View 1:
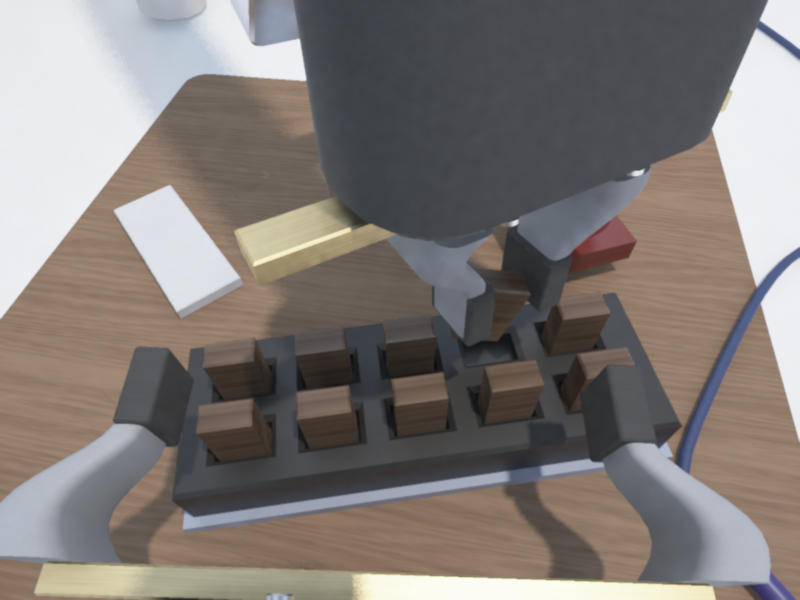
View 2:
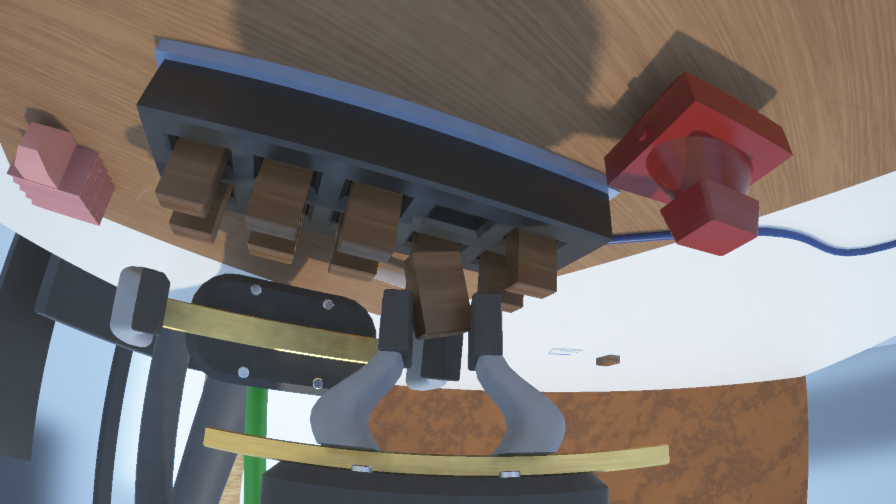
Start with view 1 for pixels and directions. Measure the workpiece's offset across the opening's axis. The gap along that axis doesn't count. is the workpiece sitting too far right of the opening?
no

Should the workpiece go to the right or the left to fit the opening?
It should go to the right.

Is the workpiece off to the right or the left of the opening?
It's off to the left.

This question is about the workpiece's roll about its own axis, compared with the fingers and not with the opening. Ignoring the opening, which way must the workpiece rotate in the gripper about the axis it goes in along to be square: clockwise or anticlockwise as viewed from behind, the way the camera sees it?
anticlockwise

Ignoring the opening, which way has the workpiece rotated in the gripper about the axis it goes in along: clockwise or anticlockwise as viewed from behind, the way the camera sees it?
clockwise

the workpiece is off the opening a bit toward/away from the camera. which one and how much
toward, 3.6 mm

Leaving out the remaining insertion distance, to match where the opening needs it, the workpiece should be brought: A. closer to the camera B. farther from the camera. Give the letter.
B

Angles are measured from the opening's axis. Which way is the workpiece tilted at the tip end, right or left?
Left

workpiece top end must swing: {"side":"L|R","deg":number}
{"side":"L","deg":16}

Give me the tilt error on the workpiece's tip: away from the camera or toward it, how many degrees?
Toward the camera, 6°

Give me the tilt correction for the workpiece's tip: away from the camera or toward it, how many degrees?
Away from the camera, 6°

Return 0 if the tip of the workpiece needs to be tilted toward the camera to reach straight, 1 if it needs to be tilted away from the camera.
1
